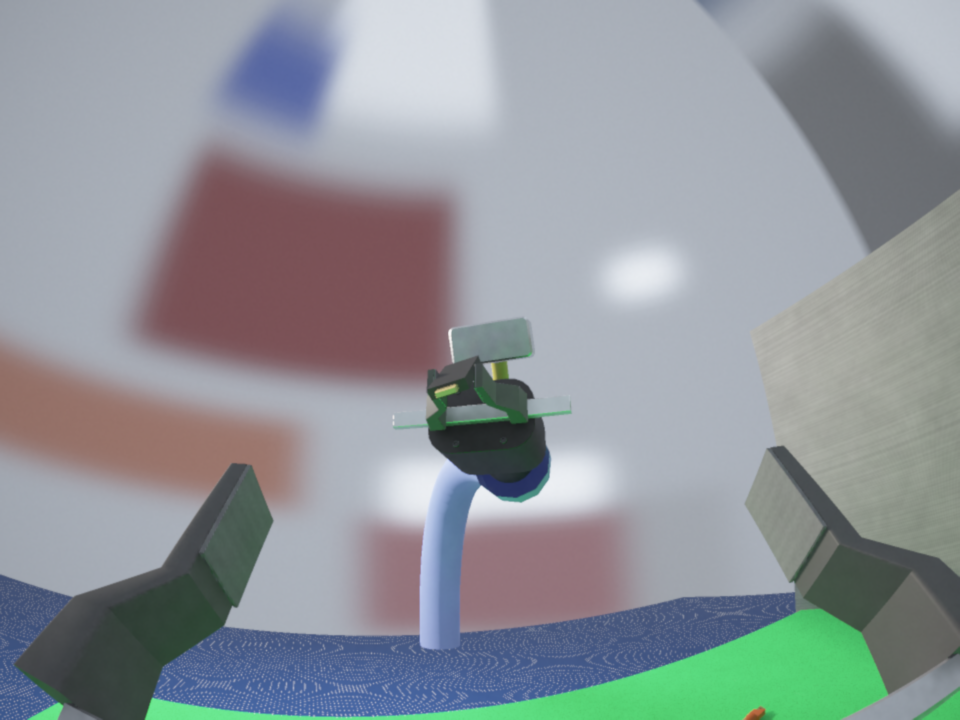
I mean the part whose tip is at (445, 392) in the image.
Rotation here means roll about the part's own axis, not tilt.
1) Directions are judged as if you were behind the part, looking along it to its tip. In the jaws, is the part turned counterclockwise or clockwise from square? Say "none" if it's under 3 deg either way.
clockwise
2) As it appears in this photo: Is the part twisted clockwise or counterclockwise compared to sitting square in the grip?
counterclockwise
